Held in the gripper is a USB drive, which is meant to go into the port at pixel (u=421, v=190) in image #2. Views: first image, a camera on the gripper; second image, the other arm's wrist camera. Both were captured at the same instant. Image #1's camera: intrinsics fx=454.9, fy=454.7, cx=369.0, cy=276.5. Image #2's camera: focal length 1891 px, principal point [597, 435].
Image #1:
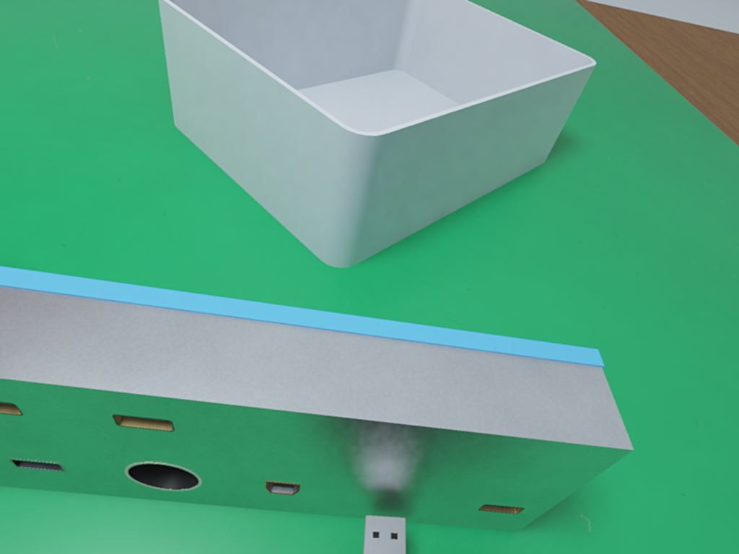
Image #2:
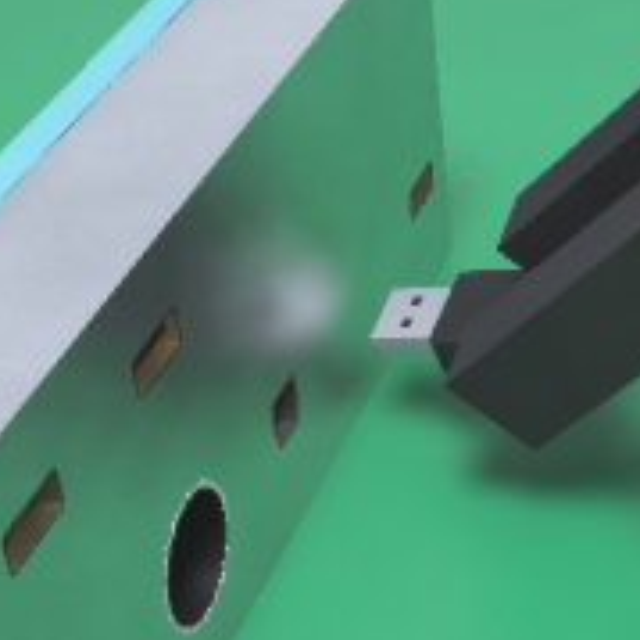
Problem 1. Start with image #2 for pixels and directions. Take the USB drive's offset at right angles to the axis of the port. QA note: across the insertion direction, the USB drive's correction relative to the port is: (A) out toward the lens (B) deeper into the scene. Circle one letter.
B
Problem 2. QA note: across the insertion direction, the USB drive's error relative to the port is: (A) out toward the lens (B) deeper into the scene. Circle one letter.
A
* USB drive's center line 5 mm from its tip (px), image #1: [384, 536]
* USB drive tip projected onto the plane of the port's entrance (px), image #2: [357, 319]
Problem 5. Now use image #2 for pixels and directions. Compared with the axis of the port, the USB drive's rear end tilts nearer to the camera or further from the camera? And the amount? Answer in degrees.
nearer, 9.2 deg
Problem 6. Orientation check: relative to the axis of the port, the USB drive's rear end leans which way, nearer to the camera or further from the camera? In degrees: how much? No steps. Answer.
nearer, 9.2 deg
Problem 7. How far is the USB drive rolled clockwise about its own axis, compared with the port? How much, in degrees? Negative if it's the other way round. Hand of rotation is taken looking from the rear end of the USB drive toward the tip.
-10.1
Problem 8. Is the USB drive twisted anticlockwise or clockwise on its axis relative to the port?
anticlockwise
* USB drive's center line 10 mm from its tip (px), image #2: [439, 321]
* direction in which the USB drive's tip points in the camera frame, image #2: [-0.93, -0.01, 0.36]
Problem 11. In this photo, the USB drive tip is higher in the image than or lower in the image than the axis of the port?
lower
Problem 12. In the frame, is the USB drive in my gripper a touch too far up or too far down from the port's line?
down
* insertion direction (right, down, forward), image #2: [-0.97, -0.12, 0.20]
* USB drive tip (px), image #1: [385, 519]
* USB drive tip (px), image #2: [385, 322]
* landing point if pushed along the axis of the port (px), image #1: [385, 502]
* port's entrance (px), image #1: [501, 509]
